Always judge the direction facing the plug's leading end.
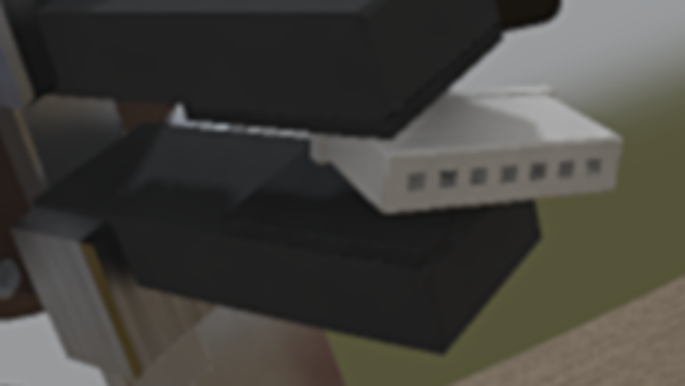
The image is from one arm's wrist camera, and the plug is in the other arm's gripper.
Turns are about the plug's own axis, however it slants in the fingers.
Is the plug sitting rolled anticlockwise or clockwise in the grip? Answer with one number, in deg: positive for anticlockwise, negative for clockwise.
-19
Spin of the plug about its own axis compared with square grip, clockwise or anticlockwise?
clockwise
